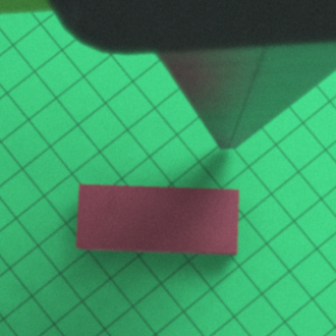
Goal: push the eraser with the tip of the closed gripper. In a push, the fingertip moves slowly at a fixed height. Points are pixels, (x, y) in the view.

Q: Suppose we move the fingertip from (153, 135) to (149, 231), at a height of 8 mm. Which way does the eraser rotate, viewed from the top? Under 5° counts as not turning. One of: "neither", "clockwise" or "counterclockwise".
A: counterclockwise
